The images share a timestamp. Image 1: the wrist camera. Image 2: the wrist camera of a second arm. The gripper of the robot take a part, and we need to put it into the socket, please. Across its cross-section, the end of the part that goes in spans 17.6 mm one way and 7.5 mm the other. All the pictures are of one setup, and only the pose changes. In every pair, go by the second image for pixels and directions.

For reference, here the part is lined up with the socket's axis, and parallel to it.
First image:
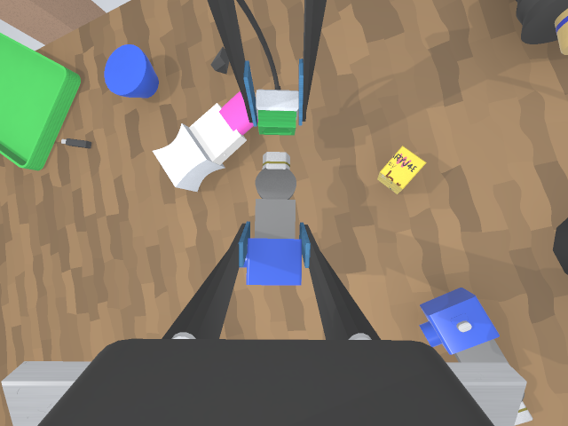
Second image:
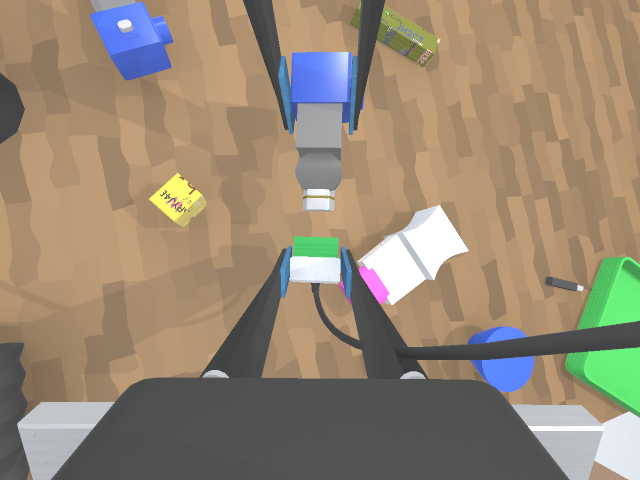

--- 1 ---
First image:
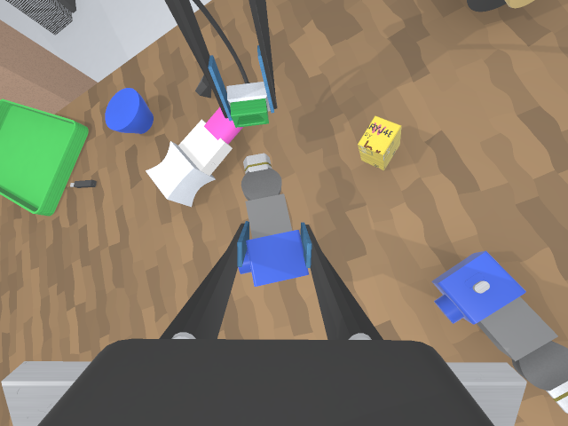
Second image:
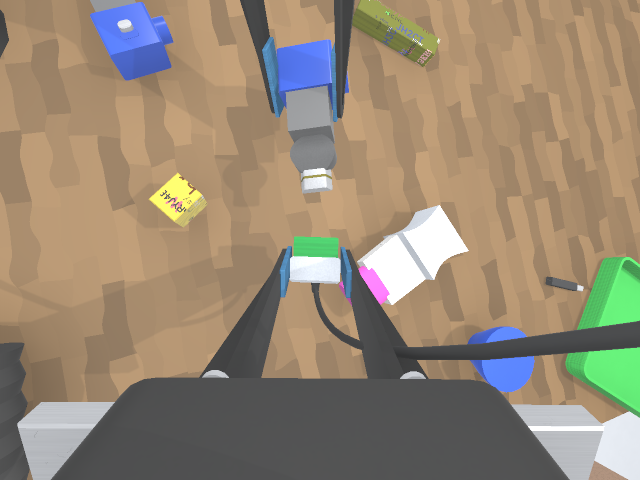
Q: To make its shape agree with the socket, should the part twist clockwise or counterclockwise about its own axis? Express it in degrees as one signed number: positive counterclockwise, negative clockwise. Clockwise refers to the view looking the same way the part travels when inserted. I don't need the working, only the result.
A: +5
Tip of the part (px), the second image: [316, 190]
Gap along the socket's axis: 26.4 mm

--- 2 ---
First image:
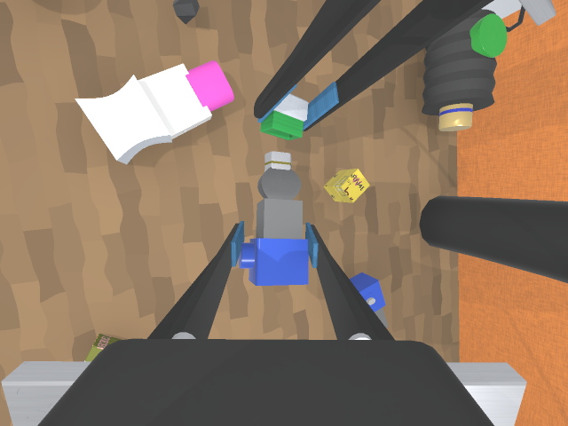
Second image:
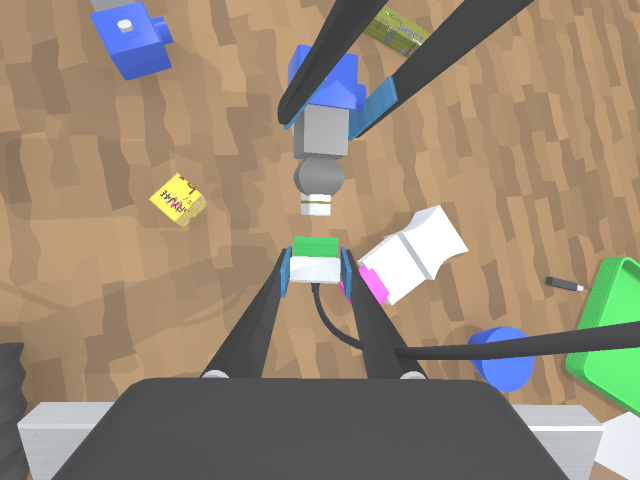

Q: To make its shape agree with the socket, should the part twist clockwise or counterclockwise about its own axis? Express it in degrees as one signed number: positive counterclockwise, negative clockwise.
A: -22
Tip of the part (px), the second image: [317, 215]
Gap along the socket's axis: 12.2 mm
